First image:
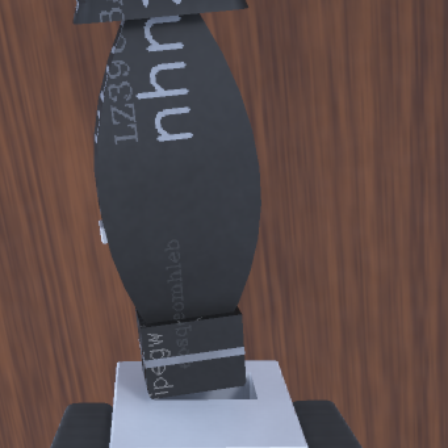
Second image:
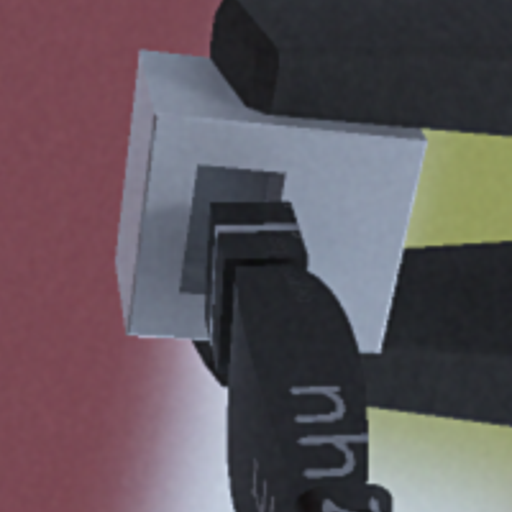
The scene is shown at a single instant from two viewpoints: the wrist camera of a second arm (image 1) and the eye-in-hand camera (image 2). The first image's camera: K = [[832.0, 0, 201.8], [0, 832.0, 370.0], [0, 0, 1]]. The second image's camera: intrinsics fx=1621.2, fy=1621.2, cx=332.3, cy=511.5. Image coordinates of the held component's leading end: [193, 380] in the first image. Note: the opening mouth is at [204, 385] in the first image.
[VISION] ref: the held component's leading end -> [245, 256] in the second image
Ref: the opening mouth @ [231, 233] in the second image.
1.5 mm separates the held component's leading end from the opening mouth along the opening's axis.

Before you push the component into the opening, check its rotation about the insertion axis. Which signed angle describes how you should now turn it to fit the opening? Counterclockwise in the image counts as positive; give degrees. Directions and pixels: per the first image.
-6°

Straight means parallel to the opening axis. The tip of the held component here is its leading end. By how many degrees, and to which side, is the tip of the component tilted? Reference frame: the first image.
5° to the right

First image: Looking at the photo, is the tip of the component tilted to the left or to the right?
To the right.

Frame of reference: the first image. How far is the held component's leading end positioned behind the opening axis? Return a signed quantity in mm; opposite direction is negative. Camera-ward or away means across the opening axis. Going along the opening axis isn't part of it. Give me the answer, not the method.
-1.5

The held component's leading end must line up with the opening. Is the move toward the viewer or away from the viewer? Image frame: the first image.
Away

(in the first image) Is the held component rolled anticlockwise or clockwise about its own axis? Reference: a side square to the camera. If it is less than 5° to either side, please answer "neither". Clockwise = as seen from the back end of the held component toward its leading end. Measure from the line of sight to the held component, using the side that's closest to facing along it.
Anticlockwise

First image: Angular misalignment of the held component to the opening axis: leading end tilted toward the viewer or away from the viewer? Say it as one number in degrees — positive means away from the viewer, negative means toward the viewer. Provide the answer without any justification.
2

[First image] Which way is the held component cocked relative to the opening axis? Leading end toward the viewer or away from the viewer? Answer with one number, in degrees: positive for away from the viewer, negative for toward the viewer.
2

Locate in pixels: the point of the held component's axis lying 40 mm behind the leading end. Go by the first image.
[164, 59]

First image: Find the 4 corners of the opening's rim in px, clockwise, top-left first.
[154, 373], [250, 372], [257, 399], [154, 400]

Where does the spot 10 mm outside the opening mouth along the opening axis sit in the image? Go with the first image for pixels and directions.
[205, 316]

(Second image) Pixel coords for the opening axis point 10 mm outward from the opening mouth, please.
[245, 283]

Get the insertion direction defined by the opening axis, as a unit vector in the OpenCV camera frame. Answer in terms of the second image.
[-0.17, -0.59, 0.79]

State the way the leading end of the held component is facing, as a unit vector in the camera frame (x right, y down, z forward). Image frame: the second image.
[-0.19, -0.66, 0.73]

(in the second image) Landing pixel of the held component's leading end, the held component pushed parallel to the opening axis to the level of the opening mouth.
[243, 249]

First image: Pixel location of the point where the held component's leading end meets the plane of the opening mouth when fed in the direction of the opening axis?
[193, 390]
